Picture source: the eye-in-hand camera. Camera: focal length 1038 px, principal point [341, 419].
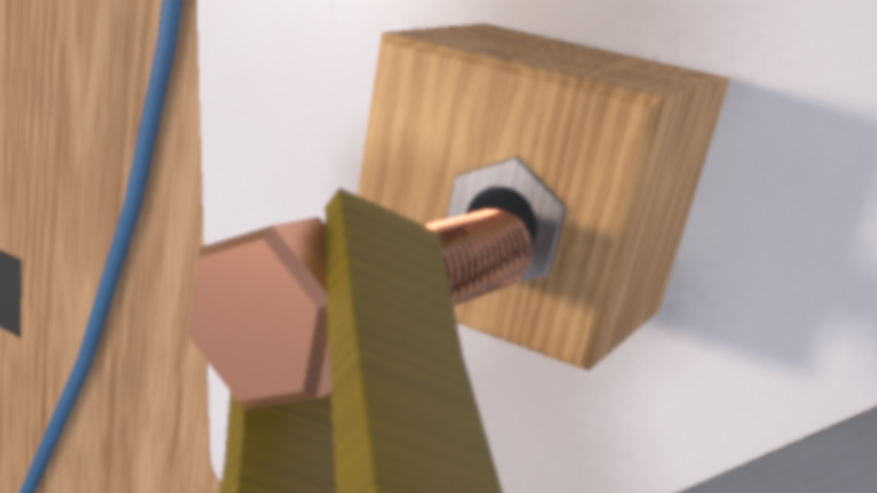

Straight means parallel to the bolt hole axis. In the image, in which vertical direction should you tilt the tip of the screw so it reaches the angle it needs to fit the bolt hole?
Up
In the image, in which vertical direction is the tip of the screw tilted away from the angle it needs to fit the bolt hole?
Down
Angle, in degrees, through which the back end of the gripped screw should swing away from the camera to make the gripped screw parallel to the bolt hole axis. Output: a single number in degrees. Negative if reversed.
-0.4
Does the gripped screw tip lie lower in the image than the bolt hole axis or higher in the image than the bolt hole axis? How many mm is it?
4.1 mm lower
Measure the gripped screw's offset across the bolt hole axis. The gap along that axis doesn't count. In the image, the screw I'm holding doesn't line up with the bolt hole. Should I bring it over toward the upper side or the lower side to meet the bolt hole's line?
upper
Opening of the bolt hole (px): [500, 225]
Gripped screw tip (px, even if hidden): [498, 248]
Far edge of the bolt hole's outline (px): [468, 241]
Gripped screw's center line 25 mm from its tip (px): [436, 267]
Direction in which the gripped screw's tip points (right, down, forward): [0.57, -0.26, 0.78]
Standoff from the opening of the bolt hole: 4.8 mm
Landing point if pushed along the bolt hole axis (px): [508, 243]
